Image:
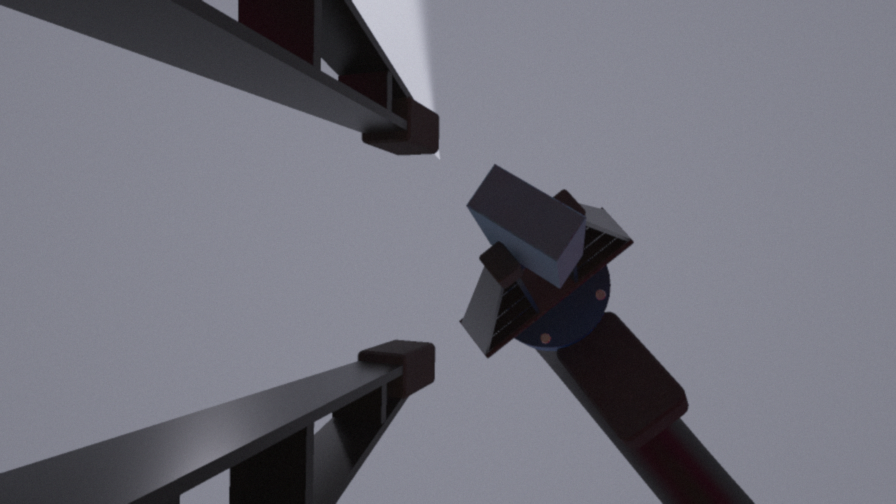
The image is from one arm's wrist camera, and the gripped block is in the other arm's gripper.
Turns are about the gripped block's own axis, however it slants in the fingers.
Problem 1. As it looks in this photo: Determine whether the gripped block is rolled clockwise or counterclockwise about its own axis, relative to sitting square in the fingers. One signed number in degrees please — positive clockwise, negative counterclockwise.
-18
